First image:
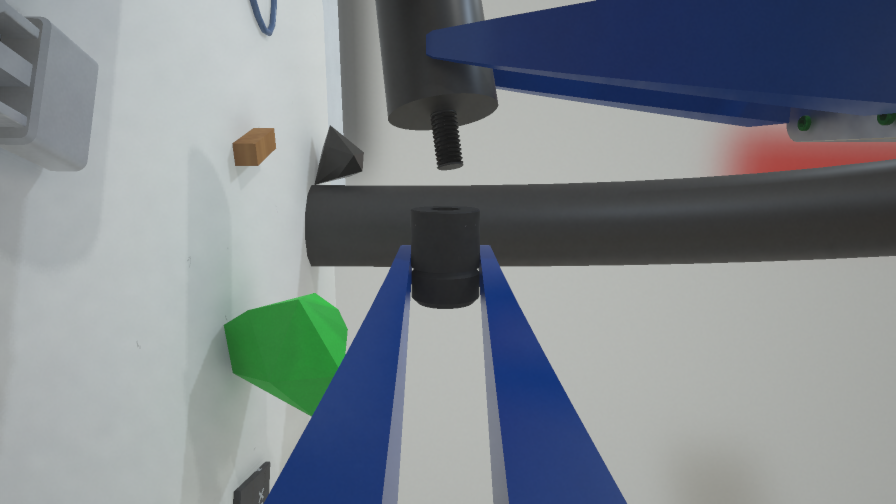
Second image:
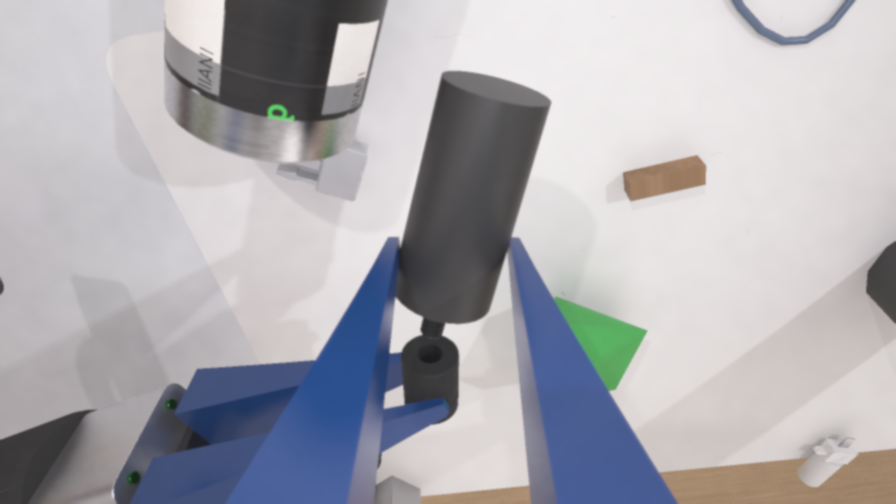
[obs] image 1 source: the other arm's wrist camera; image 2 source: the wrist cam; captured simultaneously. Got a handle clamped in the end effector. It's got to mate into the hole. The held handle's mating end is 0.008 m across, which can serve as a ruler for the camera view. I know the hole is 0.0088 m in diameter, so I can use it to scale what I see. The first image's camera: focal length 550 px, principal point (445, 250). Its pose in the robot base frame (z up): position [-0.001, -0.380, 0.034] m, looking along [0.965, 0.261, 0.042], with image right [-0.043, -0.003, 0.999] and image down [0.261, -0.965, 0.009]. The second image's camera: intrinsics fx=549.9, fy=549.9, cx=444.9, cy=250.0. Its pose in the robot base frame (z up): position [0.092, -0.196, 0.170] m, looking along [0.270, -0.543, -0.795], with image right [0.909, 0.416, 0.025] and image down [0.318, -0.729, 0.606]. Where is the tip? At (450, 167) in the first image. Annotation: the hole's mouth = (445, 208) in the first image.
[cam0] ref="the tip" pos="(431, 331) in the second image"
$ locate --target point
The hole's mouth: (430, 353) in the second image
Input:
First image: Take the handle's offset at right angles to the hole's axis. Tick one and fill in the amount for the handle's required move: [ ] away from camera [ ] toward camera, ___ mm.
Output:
Toward camera, 0.7 mm

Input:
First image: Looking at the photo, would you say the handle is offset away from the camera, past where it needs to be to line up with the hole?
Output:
Yes

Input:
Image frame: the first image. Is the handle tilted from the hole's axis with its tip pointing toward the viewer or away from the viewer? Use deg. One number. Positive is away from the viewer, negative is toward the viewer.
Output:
-13

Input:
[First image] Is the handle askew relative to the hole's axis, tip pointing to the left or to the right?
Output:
right

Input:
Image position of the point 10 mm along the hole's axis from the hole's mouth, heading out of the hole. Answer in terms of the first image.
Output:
(445, 174)

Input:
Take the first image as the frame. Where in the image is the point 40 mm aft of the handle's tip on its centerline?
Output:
(432, 33)

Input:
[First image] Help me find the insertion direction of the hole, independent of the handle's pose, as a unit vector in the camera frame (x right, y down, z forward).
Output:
[0.00, 0.99, 0.17]

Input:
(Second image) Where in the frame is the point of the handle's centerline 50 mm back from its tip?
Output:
(467, 195)

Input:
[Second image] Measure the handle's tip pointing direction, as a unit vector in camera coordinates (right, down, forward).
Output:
[-0.22, 0.85, 0.47]

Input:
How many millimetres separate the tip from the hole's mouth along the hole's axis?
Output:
11.9 mm

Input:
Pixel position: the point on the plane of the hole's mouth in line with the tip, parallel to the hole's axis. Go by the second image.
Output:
(431, 356)

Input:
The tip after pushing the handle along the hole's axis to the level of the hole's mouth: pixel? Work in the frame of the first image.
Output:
(450, 208)
